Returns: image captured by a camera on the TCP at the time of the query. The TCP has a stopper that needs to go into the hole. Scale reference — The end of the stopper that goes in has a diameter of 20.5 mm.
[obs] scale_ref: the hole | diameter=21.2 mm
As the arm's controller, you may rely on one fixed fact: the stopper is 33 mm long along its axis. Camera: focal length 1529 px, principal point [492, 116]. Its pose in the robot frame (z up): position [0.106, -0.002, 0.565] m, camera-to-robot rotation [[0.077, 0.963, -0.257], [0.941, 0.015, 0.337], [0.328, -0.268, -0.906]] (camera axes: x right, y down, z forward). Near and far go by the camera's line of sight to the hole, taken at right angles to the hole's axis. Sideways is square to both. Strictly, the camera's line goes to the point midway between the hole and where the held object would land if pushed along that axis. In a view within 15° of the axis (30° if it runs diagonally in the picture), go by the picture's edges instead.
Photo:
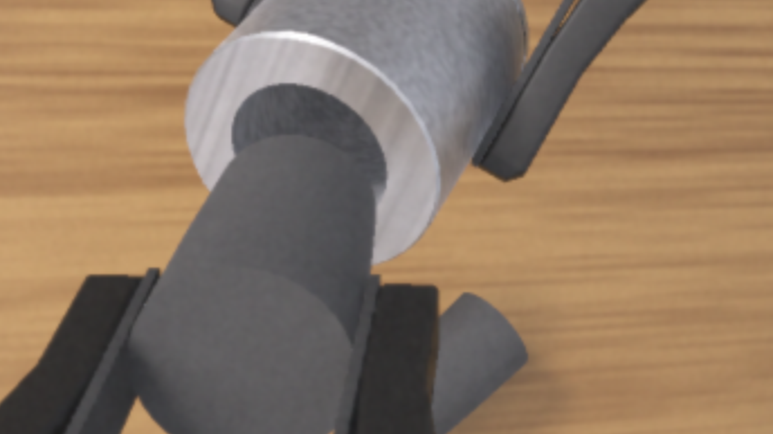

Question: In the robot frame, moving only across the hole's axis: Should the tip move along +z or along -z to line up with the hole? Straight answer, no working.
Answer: -z
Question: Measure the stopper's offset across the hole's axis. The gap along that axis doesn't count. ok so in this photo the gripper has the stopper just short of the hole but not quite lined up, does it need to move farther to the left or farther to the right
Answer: farther to the left
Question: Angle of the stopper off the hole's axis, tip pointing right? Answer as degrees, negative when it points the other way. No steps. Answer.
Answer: -8.4
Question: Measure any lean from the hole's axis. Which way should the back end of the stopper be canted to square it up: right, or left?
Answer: It should be canted left.
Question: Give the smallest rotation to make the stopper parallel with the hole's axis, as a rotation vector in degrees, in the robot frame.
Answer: [14, 11, -7]
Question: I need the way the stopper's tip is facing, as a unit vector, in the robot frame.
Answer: [-0.62, 0.34, -0.71]
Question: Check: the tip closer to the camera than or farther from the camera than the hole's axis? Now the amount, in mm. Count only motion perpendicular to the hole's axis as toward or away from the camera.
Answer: 6.1 mm closer
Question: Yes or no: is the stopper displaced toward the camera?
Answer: Yes
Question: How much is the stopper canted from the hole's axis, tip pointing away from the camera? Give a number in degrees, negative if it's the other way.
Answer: 16.9
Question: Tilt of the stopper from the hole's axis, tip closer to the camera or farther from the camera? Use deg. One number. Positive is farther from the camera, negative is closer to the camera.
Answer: 16.9
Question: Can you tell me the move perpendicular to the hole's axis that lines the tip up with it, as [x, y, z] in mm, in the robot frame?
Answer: [0.8, -3.7, -5.4]
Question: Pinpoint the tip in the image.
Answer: [296, 208]
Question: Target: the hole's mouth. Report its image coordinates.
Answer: [308, 157]
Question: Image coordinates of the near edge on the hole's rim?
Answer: [347, 105]
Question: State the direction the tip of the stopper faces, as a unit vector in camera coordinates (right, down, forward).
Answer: [0.04, -0.40, 0.92]
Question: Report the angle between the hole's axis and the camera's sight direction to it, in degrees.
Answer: 42.3
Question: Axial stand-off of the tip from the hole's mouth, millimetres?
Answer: 14.9 mm
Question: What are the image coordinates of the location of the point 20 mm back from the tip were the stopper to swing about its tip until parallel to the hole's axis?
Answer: [215, 316]
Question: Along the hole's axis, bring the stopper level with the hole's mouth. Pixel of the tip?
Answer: [347, 140]
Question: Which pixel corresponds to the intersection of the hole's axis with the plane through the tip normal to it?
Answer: [255, 225]
